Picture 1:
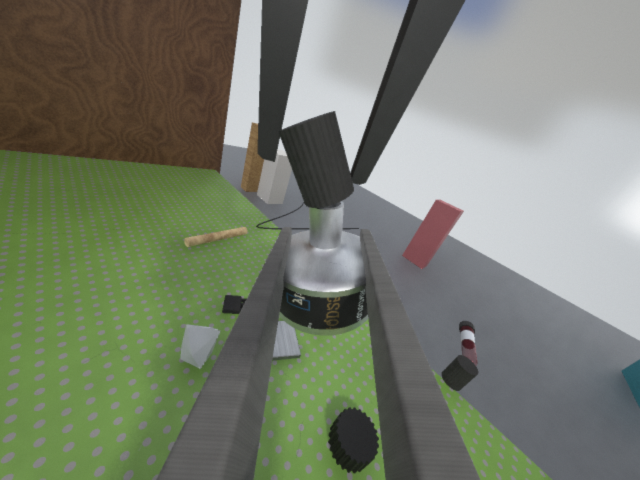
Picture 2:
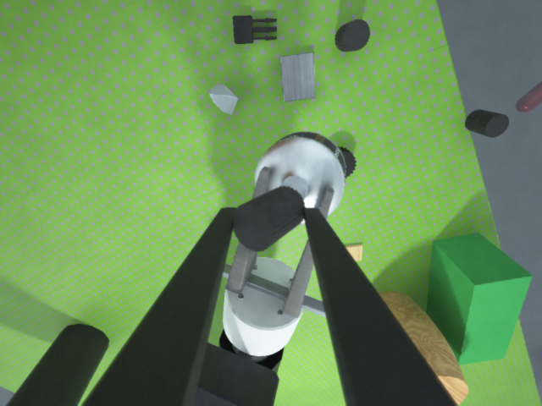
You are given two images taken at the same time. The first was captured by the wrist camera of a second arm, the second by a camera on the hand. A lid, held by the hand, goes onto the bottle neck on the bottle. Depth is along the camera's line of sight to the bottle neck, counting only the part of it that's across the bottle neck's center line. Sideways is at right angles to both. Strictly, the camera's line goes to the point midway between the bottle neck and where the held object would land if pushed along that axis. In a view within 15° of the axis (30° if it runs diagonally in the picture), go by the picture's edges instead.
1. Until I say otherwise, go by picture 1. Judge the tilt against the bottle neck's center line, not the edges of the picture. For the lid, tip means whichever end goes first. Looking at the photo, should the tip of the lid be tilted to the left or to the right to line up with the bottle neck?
To the left.

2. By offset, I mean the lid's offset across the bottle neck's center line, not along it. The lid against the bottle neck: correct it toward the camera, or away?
away

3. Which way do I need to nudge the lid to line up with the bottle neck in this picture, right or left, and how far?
Left, 1.1 mm

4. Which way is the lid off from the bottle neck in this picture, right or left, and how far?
Right, 1.1 mm

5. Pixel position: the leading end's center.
[329, 195]

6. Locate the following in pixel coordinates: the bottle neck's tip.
[326, 202]

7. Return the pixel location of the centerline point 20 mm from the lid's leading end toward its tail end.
[314, 149]

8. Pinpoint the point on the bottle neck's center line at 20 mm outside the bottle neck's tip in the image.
[327, 155]

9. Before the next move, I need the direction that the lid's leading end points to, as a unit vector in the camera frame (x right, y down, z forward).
[0.30, 0.82, 0.49]

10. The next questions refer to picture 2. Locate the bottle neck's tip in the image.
[287, 201]

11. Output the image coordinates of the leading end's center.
[287, 206]

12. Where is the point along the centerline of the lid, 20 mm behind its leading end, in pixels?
[264, 220]

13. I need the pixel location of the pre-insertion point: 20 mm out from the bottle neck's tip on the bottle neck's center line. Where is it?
[277, 217]

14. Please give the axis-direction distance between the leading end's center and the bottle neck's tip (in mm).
3.6

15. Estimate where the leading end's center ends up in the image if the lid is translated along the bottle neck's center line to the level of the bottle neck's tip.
[288, 203]

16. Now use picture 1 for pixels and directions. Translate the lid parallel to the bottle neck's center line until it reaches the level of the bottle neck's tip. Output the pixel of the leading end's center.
[328, 203]
